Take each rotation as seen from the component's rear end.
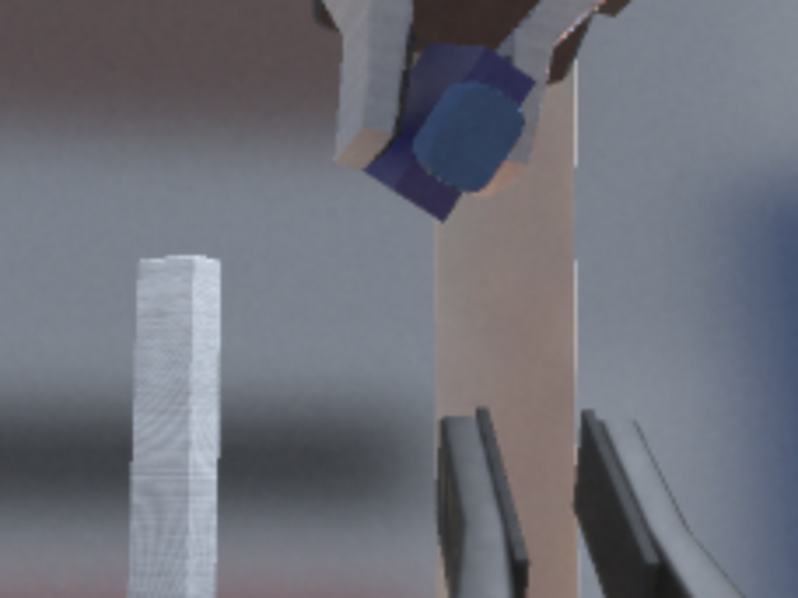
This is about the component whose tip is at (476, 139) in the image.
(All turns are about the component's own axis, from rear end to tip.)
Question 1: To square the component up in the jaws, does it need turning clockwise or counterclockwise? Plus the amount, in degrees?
Clockwise, 20°
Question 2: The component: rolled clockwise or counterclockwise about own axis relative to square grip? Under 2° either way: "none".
Counterclockwise
